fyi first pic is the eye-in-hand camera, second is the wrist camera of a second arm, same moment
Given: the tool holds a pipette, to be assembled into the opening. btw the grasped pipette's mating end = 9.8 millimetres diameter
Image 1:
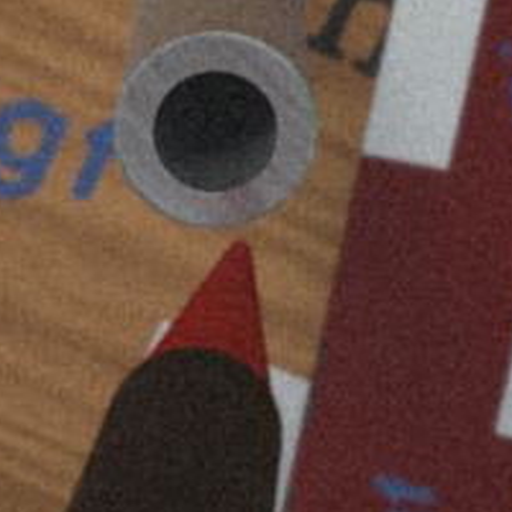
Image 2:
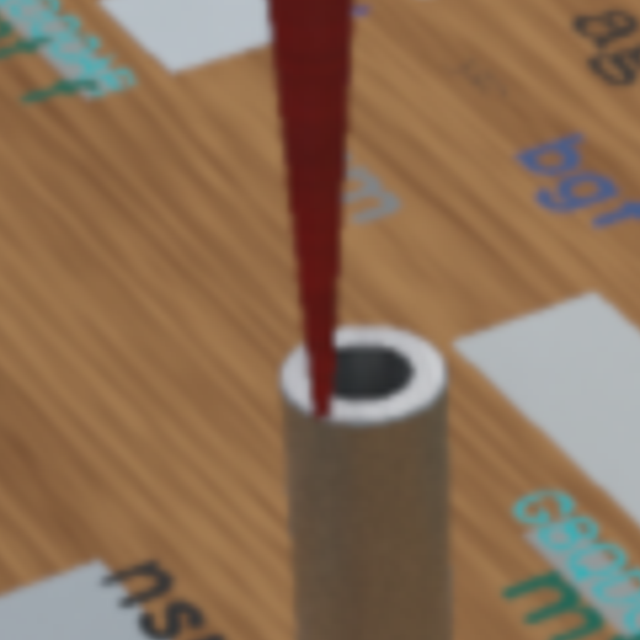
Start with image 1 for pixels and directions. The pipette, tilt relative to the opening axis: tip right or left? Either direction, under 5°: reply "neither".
neither

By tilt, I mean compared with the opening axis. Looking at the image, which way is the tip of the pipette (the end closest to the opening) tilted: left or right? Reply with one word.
right

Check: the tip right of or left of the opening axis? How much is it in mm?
2.2 mm right

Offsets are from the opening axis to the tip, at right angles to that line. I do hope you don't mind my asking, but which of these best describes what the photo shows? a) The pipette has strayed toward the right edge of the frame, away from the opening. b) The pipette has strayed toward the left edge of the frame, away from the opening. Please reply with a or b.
a

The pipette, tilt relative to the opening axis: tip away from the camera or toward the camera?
away

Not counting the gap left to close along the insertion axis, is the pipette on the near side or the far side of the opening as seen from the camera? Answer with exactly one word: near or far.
far

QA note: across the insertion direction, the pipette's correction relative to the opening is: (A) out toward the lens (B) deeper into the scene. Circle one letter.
A

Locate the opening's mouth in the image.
[215, 131]

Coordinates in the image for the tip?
[240, 251]

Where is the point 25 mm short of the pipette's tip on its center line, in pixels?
[222, 320]

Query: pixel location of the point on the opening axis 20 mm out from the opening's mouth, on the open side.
[212, 199]

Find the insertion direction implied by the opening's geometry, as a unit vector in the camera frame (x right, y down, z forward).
[-0.07, -0.17, 0.98]

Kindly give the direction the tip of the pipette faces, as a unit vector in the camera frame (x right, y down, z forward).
[-0.02, -0.07, 1.00]

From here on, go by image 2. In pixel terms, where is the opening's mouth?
[363, 372]

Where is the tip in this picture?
[322, 413]

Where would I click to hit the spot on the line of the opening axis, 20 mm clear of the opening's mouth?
[355, 195]

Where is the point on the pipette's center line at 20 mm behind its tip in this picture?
[316, 221]

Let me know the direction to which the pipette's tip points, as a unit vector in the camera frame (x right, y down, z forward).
[-0.01, 0.78, 0.63]

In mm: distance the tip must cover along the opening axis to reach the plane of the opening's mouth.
1.6 mm

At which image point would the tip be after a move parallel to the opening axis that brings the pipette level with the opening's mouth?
[322, 427]

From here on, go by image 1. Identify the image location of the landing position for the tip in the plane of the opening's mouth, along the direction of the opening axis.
[240, 245]

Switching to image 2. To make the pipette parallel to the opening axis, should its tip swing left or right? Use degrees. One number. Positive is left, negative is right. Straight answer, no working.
-1

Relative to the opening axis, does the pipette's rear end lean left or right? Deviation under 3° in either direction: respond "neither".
neither

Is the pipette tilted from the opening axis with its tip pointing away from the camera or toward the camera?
toward
